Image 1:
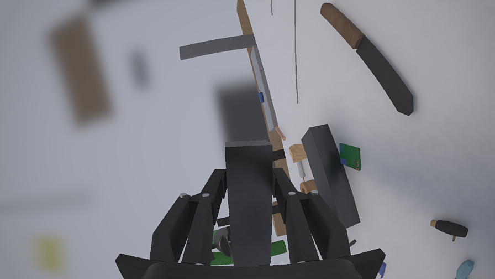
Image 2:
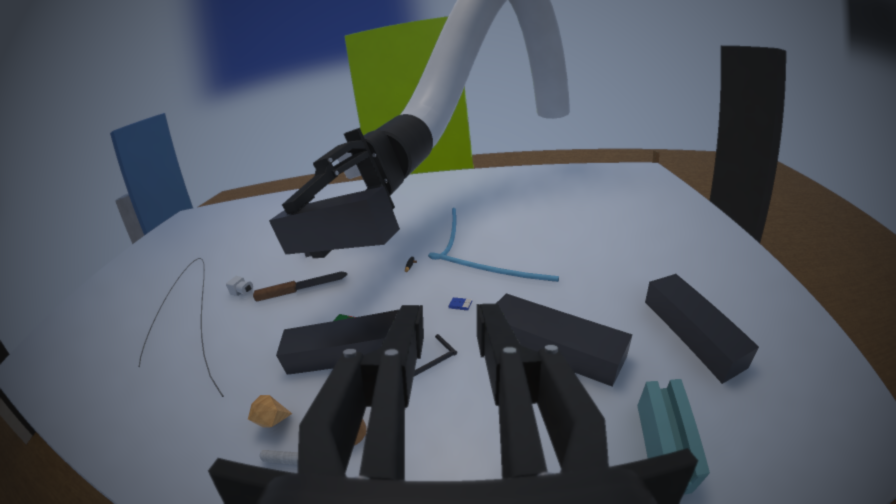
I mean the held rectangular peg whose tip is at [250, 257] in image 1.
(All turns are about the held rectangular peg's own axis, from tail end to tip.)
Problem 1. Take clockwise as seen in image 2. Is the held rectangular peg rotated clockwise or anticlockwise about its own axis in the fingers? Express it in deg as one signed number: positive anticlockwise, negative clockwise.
-6
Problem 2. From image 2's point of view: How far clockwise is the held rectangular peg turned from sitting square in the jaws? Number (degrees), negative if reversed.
6
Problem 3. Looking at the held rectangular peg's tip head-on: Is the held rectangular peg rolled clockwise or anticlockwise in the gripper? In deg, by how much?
Clockwise, 6°
